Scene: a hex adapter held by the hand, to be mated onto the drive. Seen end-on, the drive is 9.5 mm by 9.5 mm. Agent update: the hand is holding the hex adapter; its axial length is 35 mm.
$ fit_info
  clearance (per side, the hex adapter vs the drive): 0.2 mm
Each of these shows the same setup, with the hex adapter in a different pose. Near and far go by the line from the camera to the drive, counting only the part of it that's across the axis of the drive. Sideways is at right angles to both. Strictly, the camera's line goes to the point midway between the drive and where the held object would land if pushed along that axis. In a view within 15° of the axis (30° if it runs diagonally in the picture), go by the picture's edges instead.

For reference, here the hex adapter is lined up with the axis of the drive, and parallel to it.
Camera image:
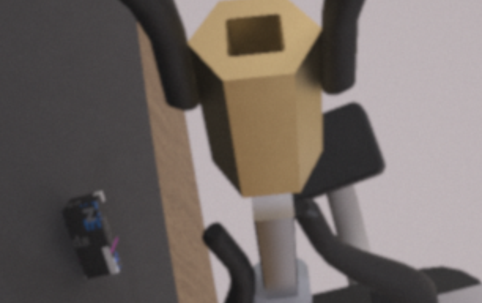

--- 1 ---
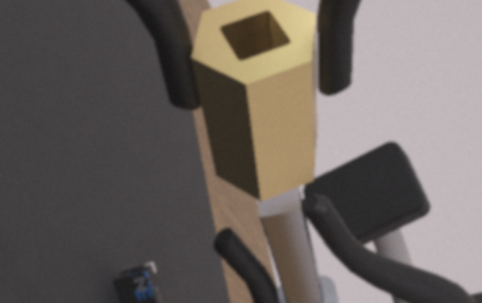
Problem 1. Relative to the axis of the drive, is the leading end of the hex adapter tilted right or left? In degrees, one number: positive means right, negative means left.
-6

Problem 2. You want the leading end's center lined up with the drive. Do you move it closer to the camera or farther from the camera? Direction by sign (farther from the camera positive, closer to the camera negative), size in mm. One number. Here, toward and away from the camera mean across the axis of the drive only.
-0.2
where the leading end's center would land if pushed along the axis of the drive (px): (278, 197)
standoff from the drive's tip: 13.2 mm

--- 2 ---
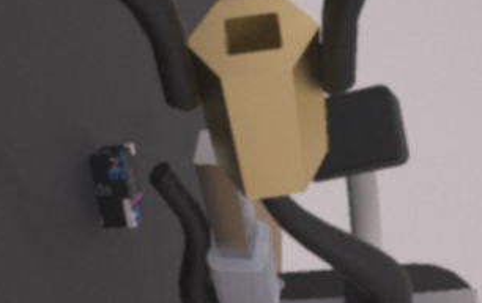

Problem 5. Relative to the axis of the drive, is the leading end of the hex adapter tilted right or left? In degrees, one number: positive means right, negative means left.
1

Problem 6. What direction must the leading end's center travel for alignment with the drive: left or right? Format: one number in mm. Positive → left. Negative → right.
11.2

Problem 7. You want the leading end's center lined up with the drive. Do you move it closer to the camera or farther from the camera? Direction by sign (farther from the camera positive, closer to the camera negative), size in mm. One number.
7.6
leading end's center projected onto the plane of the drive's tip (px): (273, 166)
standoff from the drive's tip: 3.0 mm

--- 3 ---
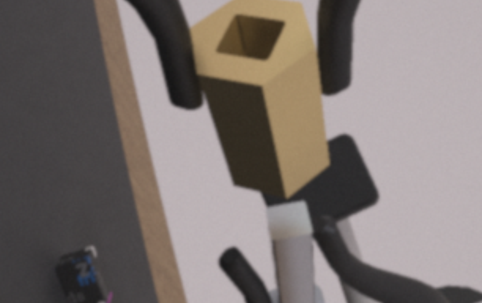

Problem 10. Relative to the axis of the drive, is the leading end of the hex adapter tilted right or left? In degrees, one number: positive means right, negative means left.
4

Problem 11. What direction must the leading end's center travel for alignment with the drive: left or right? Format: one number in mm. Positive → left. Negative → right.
-1.3

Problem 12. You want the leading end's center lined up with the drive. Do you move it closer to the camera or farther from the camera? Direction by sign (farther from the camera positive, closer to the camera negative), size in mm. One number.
-3.4
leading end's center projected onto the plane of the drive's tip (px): (282, 209)
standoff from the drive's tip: 19.5 mm

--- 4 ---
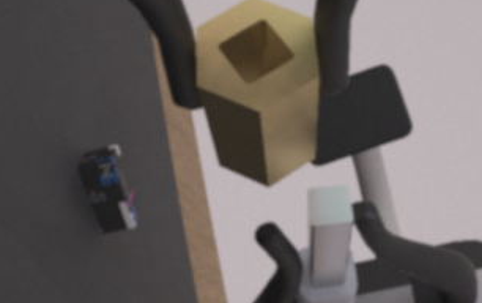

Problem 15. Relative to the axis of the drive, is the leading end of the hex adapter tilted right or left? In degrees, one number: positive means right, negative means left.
-1

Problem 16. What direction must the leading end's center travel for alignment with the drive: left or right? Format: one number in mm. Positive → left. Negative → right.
-13.9

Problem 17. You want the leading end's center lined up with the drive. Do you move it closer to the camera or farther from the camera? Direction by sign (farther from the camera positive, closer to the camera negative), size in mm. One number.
-9.4
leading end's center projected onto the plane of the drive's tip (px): (268, 170)
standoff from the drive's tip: 14.6 mm

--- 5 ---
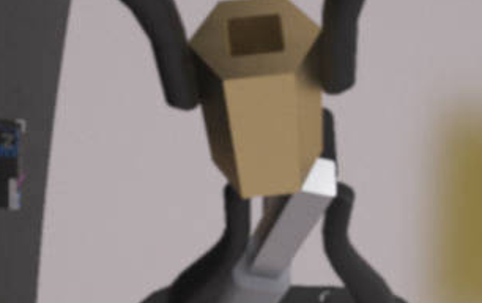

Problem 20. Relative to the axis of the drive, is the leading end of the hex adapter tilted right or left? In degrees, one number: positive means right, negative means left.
18

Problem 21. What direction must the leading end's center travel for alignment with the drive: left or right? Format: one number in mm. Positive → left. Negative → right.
-10.9

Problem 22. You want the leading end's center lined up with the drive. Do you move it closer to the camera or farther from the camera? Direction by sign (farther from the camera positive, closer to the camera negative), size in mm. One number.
5.3
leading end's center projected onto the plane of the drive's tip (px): (262, 167)
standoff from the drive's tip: 4.0 mm

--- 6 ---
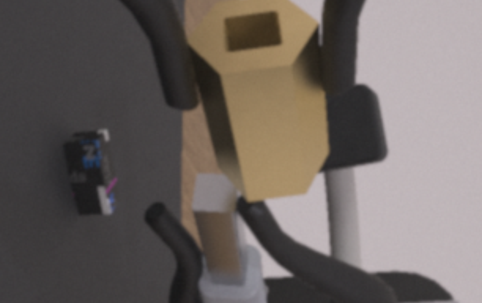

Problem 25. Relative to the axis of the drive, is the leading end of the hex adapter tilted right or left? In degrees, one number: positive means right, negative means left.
4

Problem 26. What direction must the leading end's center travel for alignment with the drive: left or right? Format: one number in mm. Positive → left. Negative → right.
13.1

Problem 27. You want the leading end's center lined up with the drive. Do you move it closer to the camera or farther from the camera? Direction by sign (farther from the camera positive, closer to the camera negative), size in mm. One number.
-0.9
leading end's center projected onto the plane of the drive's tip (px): (274, 182)
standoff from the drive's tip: 9.0 mm

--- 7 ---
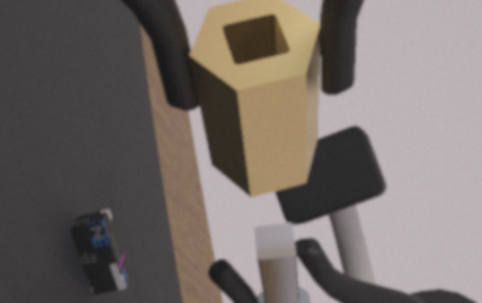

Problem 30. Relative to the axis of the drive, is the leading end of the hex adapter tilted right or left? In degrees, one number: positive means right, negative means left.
-1

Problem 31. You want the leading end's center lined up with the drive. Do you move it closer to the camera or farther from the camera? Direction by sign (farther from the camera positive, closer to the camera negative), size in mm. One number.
-4.8
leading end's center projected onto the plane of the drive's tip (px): (273, 224)
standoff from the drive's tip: 29.5 mm
